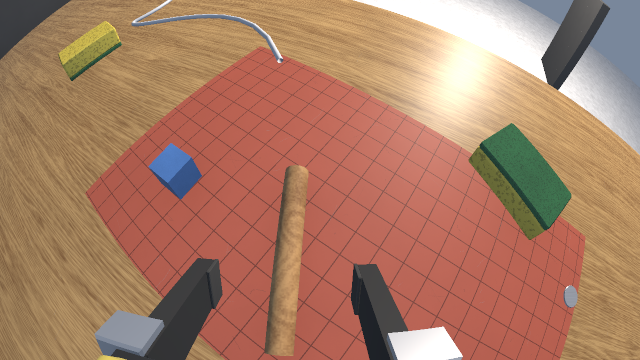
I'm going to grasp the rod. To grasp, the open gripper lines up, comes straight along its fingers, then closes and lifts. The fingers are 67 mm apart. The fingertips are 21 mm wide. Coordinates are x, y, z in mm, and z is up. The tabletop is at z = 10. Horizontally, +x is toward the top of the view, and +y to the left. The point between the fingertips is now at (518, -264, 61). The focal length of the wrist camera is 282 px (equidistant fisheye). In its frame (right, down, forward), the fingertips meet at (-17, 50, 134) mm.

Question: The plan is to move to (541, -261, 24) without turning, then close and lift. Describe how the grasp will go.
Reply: It's held firmly, and lifts cleanly.

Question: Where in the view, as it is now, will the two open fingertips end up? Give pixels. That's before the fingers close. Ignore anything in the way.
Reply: (235, 254) and (337, 258)
